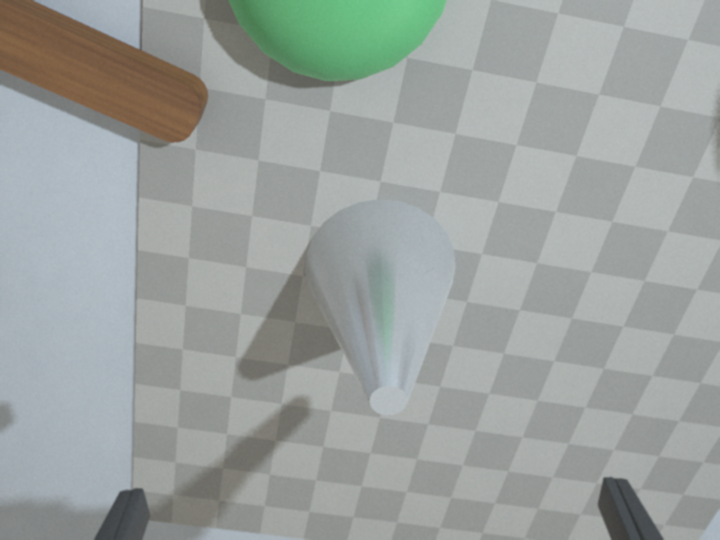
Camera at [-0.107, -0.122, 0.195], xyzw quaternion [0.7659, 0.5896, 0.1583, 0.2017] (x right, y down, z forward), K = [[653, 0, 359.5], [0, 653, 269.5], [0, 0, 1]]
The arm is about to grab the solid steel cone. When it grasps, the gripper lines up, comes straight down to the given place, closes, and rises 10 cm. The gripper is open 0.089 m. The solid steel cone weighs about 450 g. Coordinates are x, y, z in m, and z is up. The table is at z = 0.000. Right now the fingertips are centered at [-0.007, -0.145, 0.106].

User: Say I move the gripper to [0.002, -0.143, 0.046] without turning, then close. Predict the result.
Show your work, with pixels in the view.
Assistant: Open fingertips: [229, 352] and [543, 344]
Their height above the table: 0.046 m
Way in: clear.
The fingers overlap it by 0.022 m from their tips.
Width at the pads: 0.022 m
Once gripped, the pads press on it about 15° from head-on.
Weight: about 450 g
Center of mass: [382, 300], 0.000 m horizontally from the middle of where it's gripped
The pads can hold that.
Answer: It's held firmly, and lifts cleanly.
